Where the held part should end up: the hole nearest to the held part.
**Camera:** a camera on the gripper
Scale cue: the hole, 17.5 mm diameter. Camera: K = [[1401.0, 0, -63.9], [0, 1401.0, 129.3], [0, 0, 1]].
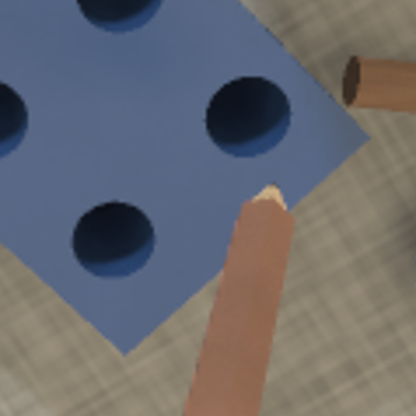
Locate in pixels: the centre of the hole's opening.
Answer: (248, 117)
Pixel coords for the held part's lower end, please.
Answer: (273, 185)
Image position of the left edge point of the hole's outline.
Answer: (205, 117)
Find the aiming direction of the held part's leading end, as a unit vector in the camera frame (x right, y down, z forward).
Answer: [0.30, -0.36, 0.88]
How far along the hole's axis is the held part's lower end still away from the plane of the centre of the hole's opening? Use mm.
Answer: 40 mm
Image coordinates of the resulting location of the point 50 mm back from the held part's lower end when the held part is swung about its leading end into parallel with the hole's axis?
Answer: (353, 307)
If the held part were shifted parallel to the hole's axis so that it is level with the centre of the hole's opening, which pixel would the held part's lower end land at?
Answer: (228, 116)
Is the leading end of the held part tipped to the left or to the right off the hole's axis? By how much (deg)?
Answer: Right, 18°
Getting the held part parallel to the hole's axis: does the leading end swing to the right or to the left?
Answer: Left
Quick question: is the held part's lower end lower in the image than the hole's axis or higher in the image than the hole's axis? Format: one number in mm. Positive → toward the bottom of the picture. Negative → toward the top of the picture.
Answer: 0
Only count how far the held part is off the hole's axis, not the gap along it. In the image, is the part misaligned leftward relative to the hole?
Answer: Yes
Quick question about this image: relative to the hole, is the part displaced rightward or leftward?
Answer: It's displaced leftward.
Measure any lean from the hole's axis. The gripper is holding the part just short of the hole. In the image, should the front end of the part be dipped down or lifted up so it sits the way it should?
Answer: down
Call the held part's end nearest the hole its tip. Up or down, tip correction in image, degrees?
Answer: Down 4°
